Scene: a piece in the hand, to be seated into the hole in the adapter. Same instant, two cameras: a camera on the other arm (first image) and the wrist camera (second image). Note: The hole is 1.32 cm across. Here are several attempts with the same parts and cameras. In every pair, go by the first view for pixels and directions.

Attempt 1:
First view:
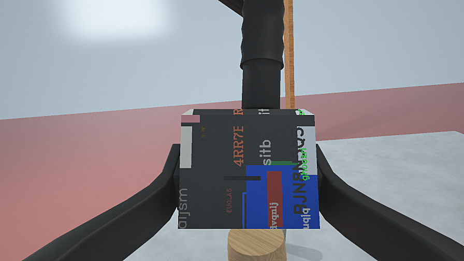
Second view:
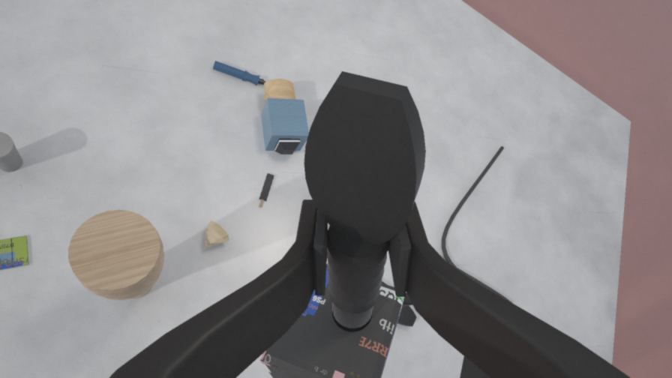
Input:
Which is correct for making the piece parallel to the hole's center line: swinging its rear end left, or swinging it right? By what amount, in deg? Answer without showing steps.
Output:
Left, 2°
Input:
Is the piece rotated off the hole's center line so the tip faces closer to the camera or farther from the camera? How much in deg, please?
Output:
Farther, 1°
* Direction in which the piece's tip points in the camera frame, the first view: [-0.04, 0.99, -0.14]
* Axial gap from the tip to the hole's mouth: 2.3 mm

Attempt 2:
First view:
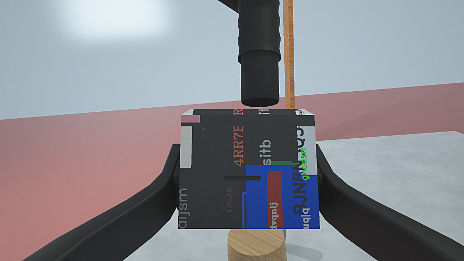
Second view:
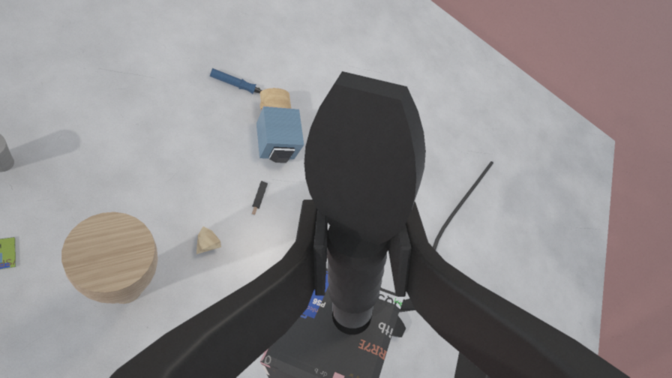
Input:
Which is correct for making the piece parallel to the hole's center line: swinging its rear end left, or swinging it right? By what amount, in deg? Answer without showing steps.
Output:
0°
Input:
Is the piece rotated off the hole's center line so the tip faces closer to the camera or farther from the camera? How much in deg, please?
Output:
0°
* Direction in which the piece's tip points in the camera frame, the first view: [0.00, 0.99, -0.16]
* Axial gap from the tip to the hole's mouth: 5.2 mm
